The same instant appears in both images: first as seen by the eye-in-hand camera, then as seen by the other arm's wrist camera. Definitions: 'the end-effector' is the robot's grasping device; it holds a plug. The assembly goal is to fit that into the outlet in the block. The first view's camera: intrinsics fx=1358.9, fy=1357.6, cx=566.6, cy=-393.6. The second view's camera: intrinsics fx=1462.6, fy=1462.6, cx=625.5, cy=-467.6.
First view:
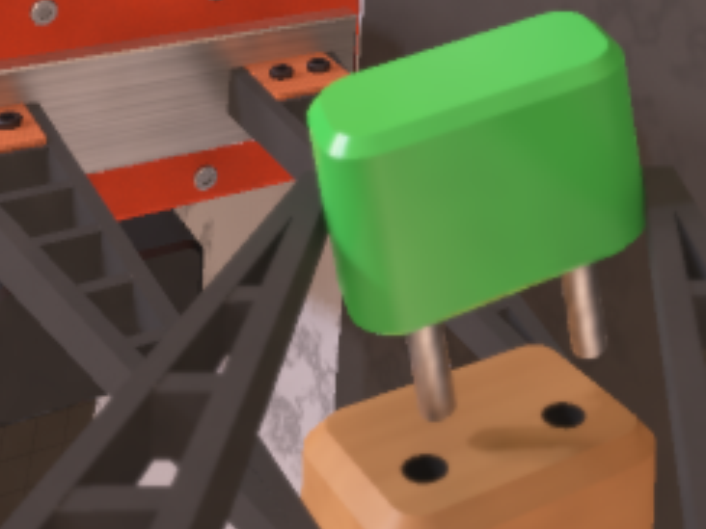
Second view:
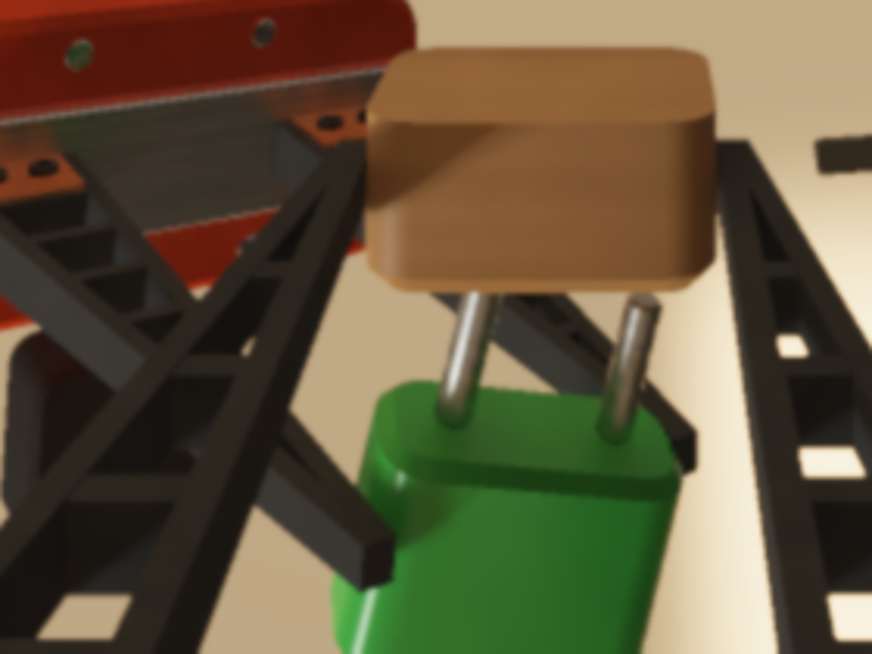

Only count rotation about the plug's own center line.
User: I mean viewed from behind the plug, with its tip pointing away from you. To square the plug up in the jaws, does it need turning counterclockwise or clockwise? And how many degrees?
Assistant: clockwise, 21.3°
